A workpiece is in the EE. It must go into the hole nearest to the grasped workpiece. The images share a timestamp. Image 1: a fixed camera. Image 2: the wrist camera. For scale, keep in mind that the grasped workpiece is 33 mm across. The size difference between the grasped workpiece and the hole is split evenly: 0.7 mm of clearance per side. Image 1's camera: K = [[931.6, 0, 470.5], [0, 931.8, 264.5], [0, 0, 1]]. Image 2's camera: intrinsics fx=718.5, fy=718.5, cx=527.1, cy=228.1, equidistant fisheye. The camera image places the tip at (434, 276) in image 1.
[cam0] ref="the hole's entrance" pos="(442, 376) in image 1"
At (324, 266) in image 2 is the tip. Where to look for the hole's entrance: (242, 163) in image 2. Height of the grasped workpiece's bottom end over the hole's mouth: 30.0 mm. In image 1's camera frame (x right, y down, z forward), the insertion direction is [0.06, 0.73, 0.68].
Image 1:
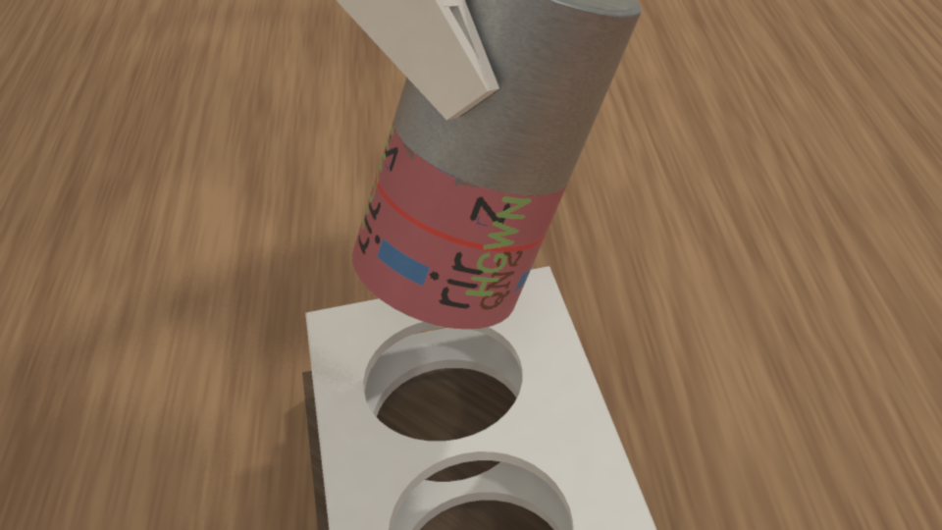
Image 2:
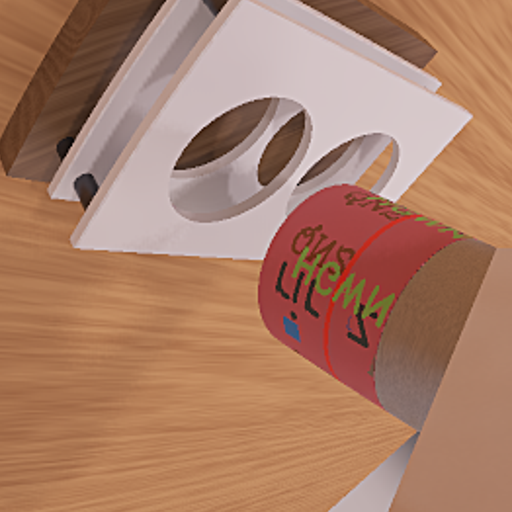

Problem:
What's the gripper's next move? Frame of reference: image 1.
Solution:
Swing the workpiece's tail end 23° to the left and 9° nearer to the camera, pivoting on its tip. Shift the workpiece 0.9 mm to the left and 0.8 mm further from the camera. Then guide it straight in.

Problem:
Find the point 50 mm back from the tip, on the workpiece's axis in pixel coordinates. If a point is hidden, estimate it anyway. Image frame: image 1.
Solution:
(523, 35)

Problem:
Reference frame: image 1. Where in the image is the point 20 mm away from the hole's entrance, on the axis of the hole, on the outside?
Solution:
(434, 311)

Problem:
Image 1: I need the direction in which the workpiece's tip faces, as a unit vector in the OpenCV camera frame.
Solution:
[-0.32, 0.81, 0.49]

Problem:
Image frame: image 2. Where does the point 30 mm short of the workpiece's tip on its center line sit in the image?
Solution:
(447, 333)

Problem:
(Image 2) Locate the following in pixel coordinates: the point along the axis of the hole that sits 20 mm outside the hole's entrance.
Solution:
(291, 231)

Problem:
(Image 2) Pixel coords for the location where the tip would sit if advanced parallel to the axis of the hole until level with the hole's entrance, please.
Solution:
(247, 160)

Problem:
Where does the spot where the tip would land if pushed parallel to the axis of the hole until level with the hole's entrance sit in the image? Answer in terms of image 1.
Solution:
(447, 378)

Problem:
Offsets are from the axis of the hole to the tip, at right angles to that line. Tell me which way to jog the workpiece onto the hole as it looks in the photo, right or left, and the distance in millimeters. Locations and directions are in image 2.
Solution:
Left, 1.1 millimeters

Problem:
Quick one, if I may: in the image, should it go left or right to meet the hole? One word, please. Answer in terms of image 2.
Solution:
left
